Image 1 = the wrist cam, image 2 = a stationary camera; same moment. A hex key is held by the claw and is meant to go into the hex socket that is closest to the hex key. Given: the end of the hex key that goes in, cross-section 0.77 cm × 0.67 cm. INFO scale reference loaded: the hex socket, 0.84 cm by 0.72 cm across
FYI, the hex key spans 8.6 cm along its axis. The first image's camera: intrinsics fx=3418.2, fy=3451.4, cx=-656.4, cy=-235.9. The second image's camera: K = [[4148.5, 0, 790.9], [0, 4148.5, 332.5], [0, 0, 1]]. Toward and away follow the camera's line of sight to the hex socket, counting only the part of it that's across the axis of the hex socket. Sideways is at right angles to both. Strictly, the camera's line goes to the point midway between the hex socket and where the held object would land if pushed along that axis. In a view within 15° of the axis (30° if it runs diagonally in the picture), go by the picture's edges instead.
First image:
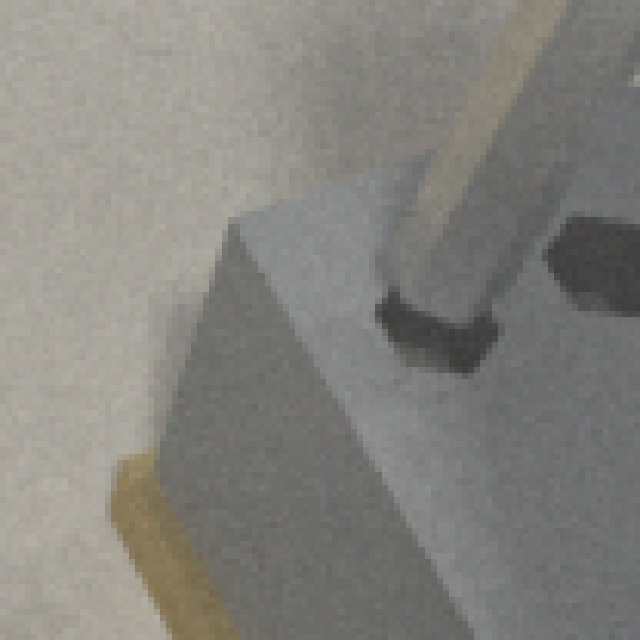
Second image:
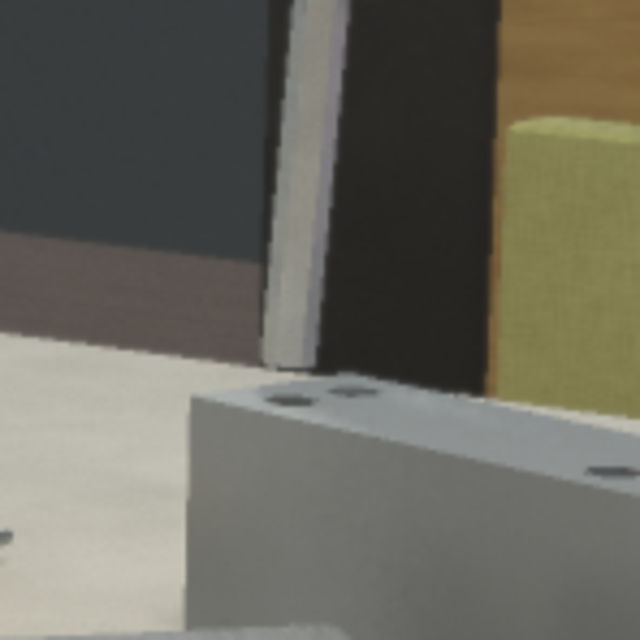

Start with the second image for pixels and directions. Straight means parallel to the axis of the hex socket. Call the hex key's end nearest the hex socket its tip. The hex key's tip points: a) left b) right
a
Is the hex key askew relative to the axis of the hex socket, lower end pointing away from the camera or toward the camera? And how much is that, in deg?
Away, 1 degree
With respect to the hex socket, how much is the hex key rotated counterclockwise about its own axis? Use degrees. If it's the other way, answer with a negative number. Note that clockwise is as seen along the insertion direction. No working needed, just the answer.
-14
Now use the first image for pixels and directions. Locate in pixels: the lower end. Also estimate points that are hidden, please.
(444, 276)
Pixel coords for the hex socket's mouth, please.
(437, 322)
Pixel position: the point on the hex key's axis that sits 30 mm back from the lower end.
(584, 26)
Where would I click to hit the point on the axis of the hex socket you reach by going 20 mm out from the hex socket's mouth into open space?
(506, 154)
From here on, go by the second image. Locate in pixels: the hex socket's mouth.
(291, 401)
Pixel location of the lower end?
(287, 365)
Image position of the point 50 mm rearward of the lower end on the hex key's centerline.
(319, 17)
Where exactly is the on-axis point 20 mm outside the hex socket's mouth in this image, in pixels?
(295, 262)
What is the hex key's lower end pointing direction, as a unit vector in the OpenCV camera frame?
[-0.11, 0.98, 0.18]
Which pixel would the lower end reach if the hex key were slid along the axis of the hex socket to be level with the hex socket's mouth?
(286, 400)
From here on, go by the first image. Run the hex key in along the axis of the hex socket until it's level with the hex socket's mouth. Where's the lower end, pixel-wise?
(427, 316)
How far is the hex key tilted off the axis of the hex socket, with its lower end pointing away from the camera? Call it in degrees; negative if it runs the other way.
1
